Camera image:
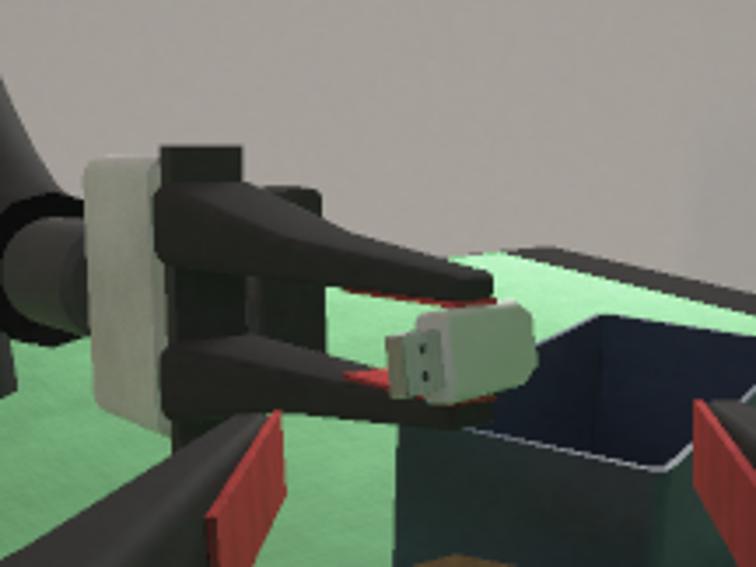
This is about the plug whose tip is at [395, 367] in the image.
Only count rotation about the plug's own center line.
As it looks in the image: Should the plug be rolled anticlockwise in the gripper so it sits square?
No
